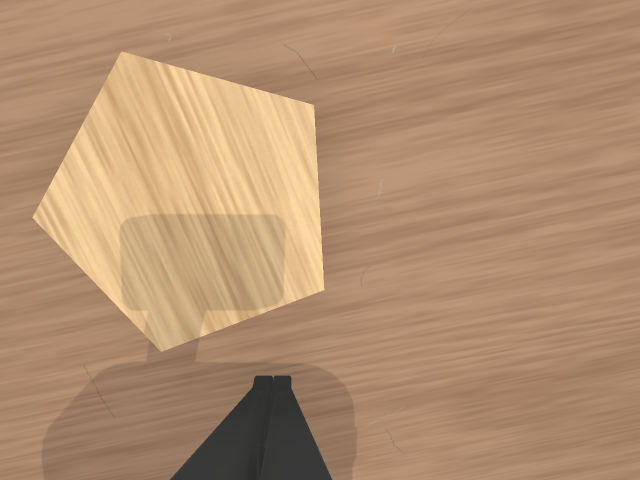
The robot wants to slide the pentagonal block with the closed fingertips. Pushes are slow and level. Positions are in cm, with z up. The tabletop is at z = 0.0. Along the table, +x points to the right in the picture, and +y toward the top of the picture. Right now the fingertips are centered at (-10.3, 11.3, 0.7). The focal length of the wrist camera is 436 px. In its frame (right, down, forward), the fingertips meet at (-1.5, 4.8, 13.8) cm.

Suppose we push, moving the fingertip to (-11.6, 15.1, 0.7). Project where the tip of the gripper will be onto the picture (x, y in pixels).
(229, 275)

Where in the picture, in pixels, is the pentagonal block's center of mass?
(199, 205)

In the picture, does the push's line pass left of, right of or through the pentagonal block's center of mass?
Through it

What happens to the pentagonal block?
It slides along with almost no turn.

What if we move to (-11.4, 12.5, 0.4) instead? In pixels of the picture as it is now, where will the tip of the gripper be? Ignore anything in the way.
(239, 352)
